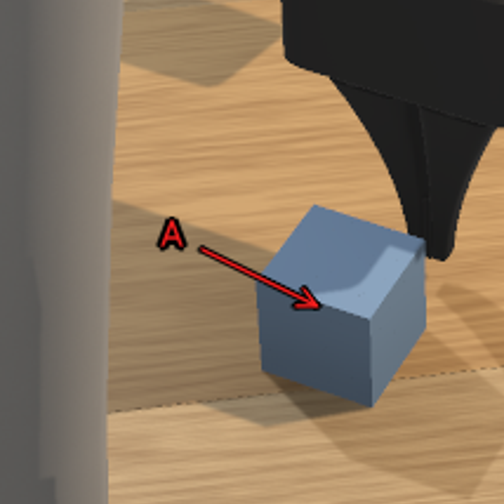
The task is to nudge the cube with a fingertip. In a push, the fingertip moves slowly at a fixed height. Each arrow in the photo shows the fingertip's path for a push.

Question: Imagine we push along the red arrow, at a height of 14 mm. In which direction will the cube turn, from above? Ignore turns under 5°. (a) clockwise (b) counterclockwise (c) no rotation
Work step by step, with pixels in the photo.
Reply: The push goes from (201, 249) to (316, 305).
In the photo, it goes mostly right.
The center of mass is at (342, 305). Projected to the push's height, it's at (343, 318).
The push's line passes through the center of mass.
Pushing right, through the center of mass, slides it with almost no turn.
Answer: c
